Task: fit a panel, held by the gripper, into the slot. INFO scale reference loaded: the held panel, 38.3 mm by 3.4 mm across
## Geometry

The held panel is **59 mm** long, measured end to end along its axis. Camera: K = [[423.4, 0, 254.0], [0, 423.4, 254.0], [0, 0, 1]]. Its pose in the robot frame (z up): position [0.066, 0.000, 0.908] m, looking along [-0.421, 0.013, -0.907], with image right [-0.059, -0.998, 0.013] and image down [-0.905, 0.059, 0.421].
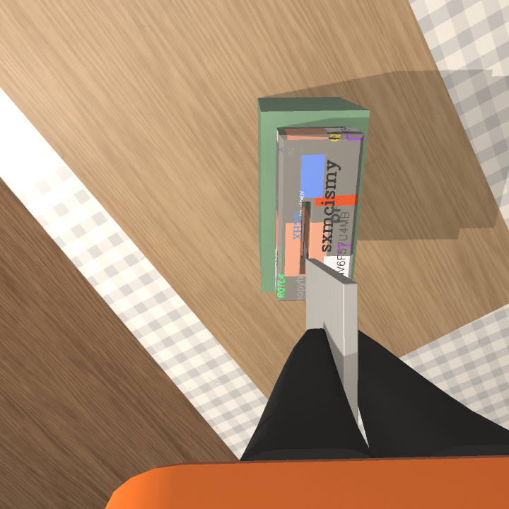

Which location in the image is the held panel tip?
(310, 309)

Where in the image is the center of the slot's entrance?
(305, 239)

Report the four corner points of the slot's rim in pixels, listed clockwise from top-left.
(303, 201), (311, 201), (308, 274), (300, 274)

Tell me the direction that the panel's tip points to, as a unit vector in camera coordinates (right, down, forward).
[-0.03, -0.09, 1.00]

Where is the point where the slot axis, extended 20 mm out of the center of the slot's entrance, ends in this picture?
(311, 257)

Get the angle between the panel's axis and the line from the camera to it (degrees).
15 degrees

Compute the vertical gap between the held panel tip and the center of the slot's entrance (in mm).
60 mm

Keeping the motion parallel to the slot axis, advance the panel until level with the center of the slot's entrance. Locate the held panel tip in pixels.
(294, 245)

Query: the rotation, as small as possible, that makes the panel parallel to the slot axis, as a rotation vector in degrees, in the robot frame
[-2, -20, 0]

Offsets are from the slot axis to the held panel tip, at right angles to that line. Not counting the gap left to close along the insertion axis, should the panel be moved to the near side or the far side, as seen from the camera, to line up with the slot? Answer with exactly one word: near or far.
near

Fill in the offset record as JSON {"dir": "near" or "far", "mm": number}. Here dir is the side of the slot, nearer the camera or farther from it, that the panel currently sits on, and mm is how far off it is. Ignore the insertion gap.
{"dir": "far", "mm": 1}

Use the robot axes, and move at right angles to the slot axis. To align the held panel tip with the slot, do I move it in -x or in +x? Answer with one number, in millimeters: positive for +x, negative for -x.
3

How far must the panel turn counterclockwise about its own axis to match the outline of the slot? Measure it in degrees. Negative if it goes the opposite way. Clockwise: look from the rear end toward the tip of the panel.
0

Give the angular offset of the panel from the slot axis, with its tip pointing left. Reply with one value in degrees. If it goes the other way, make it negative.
6

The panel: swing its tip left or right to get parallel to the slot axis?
right

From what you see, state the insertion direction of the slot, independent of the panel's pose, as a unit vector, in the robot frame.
[0.00, 0.00, -1.00]

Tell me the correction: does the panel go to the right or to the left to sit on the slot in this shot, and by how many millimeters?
To the right, 6 millimeters

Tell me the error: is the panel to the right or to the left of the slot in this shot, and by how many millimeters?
To the left, 6 millimeters

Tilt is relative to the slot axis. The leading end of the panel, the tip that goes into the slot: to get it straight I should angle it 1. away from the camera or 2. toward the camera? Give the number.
2

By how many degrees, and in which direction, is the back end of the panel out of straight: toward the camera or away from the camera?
19°, toward the camera

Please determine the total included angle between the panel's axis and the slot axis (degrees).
20 degrees
